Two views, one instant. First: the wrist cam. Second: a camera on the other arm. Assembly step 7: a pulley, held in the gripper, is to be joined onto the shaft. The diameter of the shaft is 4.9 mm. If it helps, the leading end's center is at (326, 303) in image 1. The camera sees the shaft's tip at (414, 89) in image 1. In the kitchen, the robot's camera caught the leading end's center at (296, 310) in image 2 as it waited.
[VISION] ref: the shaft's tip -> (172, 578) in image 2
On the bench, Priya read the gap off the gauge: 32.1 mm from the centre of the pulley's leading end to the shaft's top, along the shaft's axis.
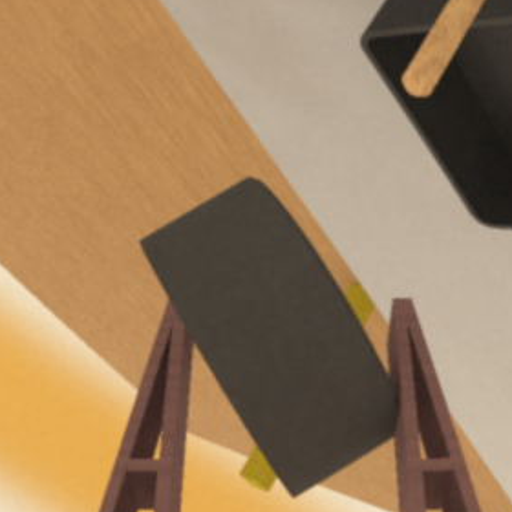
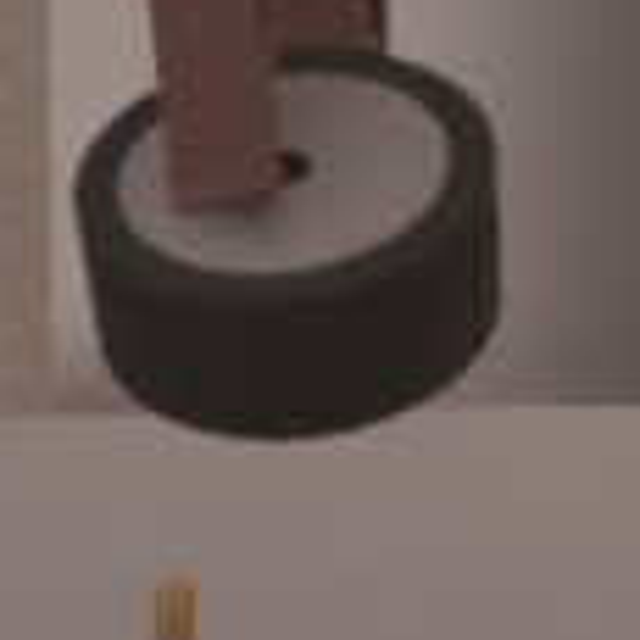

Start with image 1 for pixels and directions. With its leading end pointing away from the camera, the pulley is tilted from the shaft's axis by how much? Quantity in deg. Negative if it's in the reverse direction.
-14
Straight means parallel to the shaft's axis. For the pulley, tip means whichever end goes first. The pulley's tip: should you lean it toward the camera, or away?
away
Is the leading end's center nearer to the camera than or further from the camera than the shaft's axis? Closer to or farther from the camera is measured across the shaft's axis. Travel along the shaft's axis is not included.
Further
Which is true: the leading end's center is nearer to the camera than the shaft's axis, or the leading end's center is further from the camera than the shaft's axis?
Further
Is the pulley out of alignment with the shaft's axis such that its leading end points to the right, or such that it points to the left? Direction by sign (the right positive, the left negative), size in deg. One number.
28
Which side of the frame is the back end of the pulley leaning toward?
Left
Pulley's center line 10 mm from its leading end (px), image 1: (269, 337)
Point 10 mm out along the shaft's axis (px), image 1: (385, 136)
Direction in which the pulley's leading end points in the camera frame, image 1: [0.86, -0.51, 0.10]
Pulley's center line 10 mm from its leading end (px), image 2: (288, 239)
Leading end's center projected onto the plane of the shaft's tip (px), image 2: (292, 588)
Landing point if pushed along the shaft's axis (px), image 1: (417, 146)
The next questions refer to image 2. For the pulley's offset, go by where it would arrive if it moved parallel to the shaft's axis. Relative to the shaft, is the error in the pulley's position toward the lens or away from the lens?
Toward the lens
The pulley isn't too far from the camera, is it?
No, it isn't.
